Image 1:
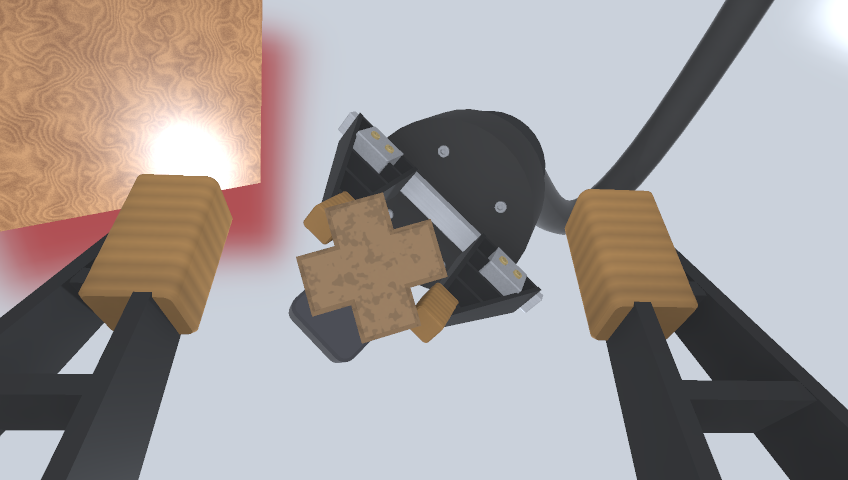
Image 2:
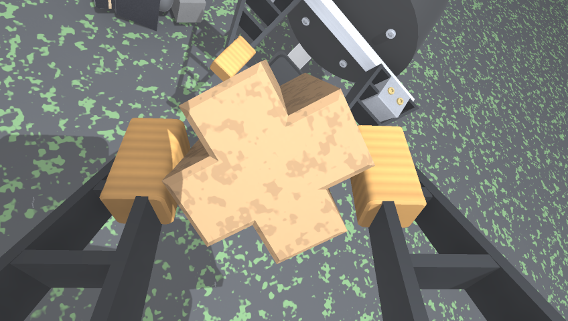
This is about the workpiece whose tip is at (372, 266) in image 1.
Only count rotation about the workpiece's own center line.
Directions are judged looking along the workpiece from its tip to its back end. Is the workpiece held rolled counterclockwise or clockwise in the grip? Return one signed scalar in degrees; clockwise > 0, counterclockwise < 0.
30
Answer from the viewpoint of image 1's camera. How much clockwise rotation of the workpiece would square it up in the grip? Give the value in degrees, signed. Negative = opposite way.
-30
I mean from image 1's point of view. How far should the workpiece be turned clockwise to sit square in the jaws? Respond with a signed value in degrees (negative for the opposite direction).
-30
